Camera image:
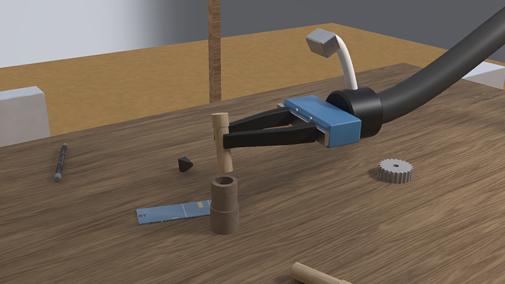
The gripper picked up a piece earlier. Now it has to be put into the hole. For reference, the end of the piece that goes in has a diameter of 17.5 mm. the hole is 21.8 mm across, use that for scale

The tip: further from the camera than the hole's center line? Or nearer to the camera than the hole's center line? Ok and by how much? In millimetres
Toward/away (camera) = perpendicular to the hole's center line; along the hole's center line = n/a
Unclear from this view: probably between 4.0 mm nearer and 8.0 mm further. A closer look or another angle would help.
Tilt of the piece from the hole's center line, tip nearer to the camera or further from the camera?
nearer
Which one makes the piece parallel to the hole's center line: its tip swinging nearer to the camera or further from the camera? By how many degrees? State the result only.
further, 15°
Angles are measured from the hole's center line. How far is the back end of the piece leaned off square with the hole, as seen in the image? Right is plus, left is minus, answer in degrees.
-6°
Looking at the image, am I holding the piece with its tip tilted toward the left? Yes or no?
No
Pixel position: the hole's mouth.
(224, 180)
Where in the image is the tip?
(225, 171)
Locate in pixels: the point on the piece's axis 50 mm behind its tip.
(221, 130)
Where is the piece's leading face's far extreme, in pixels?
(225, 169)
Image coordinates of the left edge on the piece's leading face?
(218, 172)
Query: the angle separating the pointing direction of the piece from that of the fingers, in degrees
89°
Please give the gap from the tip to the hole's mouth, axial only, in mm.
12.0 mm
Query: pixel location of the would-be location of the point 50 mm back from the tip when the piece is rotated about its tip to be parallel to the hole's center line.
(225, 132)
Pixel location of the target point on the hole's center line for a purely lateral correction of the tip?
(224, 171)
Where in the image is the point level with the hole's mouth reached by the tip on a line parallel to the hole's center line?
(225, 180)
